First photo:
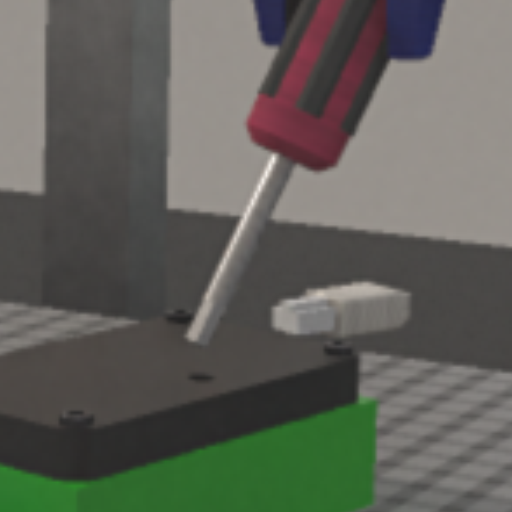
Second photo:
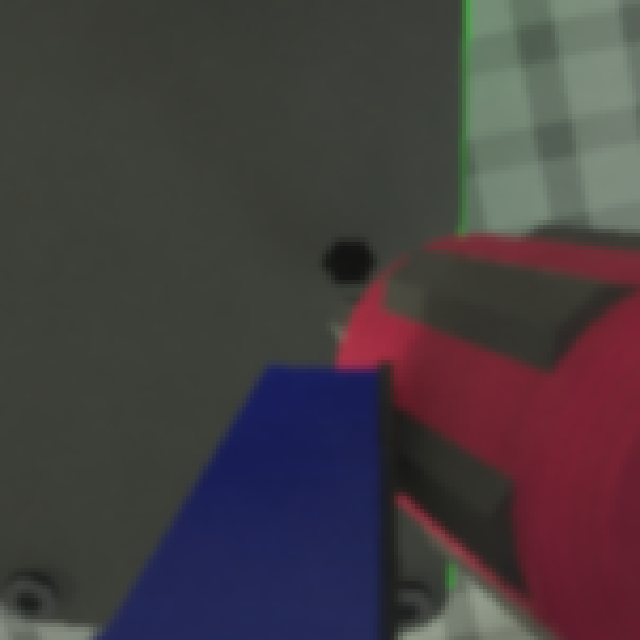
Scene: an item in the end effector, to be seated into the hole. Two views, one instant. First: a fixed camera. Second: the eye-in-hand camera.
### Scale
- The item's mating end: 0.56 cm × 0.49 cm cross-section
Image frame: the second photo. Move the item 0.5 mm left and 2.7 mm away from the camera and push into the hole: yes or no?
No. That move goes the wrong way. Swing the item's back end 12° left and 23° away from the camera, pivoting on its tip. Move the item 0.5 mm left and 2.7 mm towards the camera. Then slide it straight in.
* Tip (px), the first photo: (196, 344)
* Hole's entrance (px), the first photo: (201, 377)
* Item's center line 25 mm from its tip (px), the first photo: (245, 239)
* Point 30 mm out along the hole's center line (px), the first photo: (205, 242)
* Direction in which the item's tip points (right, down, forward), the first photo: [-0.43, 0.90, 0.00]
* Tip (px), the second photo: (353, 319)
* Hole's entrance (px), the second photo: (349, 263)
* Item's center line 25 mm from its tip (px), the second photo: (408, 345)
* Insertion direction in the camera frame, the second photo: [0.00, -0.33, 0.95]
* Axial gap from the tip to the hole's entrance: 8.0 mm
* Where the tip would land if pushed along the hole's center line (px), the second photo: (354, 285)
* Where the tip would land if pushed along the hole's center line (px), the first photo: (195, 380)
